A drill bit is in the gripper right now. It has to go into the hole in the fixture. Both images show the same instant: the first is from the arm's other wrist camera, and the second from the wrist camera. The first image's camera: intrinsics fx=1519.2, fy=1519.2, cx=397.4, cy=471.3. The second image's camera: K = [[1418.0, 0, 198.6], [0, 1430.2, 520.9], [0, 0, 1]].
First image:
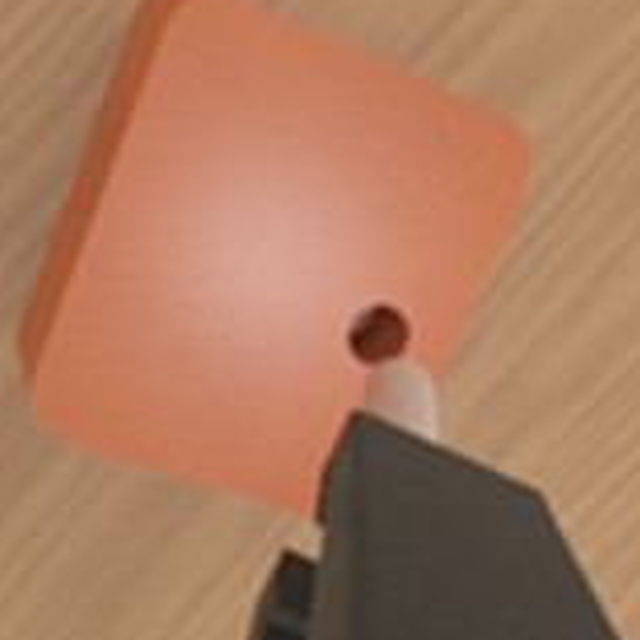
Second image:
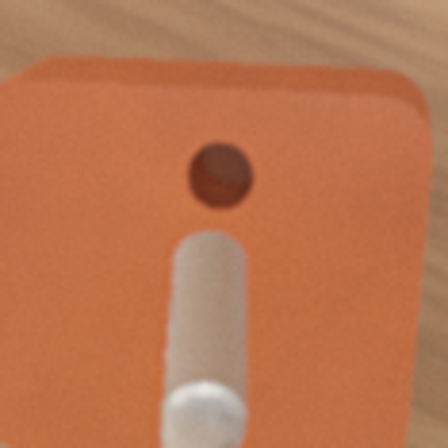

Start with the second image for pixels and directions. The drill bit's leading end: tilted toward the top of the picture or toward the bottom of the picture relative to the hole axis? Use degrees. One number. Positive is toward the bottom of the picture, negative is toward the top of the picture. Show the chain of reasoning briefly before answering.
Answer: Leading end at (210, 259)
30 mm back along its center line: (205, 396)
If it were straight, that would be at (178, 327)
The difference has a component of 72.3 px toward the bottom of the picture
At about 8.38 px/mm, that's 72.3 / 8.38 = 8.6 mm
Its rear end leans asin(8.6 / 30) = 17° that way, so its leading end points toward the top of the picture
Answer: -17
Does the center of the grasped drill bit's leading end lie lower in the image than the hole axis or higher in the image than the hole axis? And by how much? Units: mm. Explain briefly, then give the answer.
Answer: Leading end at (210, 259), hole at (220, 176)
Gap along the axis ≈ 27.3 mm
Pushed straight in, it lands at (232, 213)
Its miss has a component of 35.9 px toward the bottom of the picture
Scale that way ≈ 6.8 px/mm
Offset = 35.9 / 6.8 = 5.3 mm
Answer: lower, 5.3 mm
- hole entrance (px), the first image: (378, 336)
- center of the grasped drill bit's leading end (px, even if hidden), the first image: (397, 391)
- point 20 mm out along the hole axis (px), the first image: (420, 374)
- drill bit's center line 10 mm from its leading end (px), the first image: (397, 414)
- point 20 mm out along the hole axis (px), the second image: (203, 206)
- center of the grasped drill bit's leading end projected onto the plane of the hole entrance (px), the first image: (343, 337)
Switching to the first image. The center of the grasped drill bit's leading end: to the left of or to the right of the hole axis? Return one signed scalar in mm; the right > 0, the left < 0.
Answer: -5.6
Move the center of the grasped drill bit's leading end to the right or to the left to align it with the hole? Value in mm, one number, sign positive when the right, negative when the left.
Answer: 5.6
